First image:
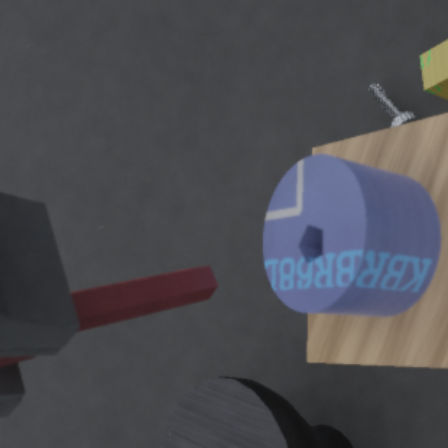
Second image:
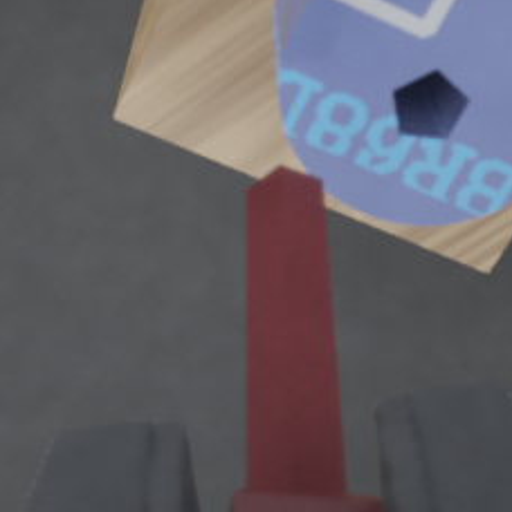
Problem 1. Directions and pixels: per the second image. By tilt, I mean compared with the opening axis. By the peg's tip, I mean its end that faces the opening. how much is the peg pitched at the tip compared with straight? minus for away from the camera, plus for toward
+16°

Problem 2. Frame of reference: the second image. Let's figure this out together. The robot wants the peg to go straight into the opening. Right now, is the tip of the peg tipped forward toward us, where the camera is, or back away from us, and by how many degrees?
Forward toward us, 16 degrees.

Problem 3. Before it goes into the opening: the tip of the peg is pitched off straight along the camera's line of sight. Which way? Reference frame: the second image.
Toward the lens

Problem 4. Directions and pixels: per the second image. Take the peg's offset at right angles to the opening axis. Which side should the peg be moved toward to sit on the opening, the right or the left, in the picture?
right

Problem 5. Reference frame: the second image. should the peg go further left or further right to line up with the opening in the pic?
further right

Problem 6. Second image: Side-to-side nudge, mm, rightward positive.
14.7 mm

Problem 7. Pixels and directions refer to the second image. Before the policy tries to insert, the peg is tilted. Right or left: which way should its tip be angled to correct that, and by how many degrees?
Left, 4 degrees

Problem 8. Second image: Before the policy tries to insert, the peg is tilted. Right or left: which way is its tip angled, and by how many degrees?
Right, 4 degrees

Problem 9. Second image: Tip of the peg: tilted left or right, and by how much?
Right by 4°

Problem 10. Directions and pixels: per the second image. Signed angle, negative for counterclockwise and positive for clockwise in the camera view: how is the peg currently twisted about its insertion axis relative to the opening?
-18°
